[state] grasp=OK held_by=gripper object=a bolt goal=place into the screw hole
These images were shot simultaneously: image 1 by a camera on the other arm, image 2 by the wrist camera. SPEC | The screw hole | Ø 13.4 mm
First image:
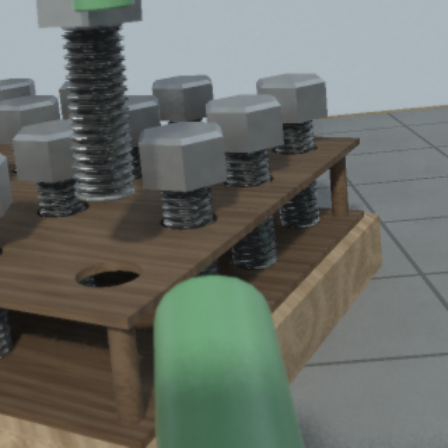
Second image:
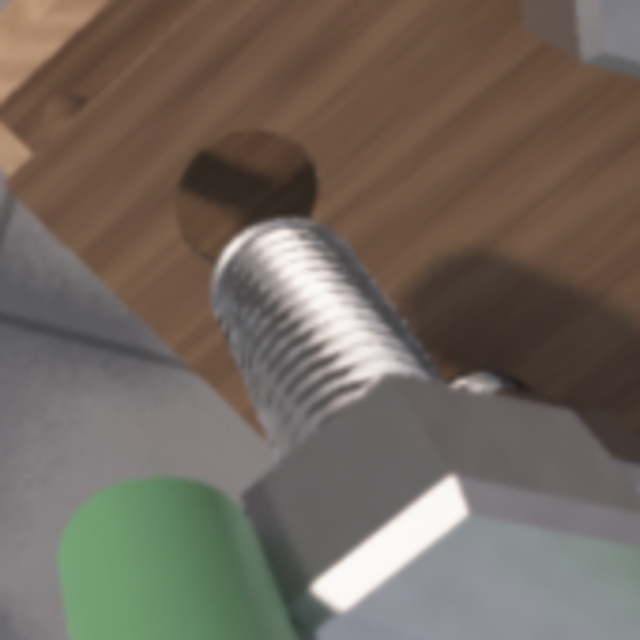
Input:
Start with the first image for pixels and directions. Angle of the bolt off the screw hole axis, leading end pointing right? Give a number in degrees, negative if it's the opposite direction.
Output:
-2
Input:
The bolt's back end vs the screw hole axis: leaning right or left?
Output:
right
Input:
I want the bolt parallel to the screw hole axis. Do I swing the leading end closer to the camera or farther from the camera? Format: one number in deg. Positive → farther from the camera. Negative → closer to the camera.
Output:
0
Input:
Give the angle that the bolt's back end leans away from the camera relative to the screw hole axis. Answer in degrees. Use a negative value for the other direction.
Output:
0
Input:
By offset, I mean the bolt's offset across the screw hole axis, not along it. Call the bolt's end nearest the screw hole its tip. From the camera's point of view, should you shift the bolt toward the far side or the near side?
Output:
The far side
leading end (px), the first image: x=105, y=194
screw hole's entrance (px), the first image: x=108, y=273
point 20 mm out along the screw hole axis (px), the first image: x=97, y=176
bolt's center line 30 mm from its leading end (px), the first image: x=93, y=39
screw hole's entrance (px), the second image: x=249, y=201
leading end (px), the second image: x=283, y=282
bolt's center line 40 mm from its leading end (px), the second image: x=462, y=606
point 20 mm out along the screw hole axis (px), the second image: x=306, y=289
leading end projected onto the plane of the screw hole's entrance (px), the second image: x=238, y=211
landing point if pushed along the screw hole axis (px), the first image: x=114, y=274
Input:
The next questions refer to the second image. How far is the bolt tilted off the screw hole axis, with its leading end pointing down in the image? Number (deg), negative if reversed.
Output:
-2
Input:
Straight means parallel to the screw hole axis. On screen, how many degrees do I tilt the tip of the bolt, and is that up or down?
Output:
2°, down
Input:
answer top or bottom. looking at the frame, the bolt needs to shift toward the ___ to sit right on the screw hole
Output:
top
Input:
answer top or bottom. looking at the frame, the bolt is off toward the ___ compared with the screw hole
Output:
bottom
